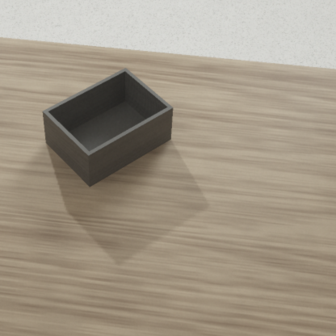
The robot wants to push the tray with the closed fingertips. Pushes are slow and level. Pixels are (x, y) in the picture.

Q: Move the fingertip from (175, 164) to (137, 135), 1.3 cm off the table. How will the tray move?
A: It slides, and turns counterclockwise by about 30° (seen from above).
